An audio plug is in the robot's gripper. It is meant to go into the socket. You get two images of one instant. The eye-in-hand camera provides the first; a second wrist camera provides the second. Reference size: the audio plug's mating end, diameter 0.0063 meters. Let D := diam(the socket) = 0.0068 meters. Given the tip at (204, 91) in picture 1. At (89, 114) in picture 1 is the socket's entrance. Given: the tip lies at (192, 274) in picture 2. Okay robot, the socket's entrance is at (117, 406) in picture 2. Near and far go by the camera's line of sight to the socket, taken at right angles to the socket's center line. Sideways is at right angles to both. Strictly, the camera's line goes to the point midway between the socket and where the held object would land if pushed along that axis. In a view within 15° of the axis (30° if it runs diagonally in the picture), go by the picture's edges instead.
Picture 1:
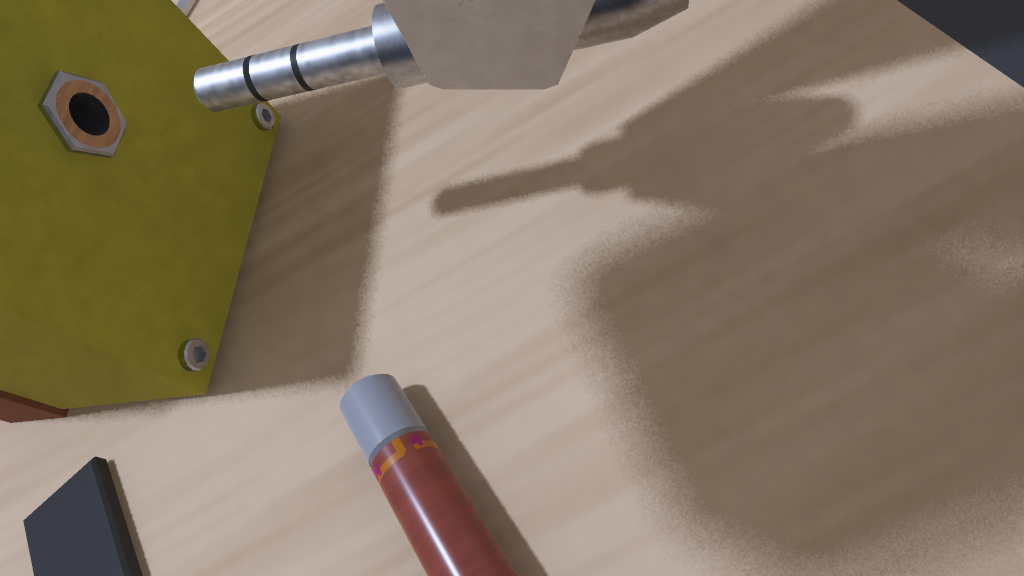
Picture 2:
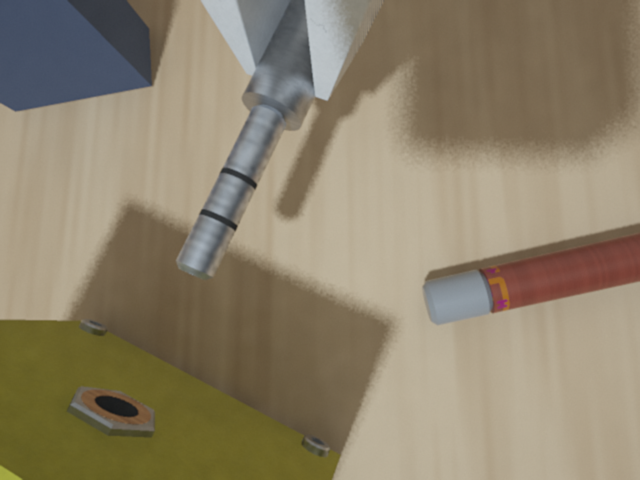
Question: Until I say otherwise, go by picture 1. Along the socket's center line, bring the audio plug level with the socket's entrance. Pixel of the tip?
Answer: (94, 124)

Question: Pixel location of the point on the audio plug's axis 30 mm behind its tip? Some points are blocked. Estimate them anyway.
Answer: (390, 47)

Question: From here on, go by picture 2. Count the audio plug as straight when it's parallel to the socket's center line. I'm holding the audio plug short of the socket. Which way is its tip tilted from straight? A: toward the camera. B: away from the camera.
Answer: A

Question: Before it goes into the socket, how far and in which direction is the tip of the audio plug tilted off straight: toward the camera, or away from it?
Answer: 5° toward the camera

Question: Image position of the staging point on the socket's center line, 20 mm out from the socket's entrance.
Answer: (176, 284)

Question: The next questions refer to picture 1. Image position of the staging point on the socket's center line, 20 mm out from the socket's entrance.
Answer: (188, 84)

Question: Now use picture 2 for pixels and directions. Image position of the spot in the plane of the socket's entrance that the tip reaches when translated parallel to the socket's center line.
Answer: (127, 408)

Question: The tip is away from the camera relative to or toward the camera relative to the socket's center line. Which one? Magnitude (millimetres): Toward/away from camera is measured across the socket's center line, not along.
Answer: away, 0.6 mm

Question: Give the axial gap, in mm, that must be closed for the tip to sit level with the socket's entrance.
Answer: 22.3 mm

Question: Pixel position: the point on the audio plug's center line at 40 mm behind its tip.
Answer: (295, 63)

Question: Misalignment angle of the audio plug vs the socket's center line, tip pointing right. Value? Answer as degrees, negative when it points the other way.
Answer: 0

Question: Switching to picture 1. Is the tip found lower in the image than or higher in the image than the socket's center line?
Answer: lower
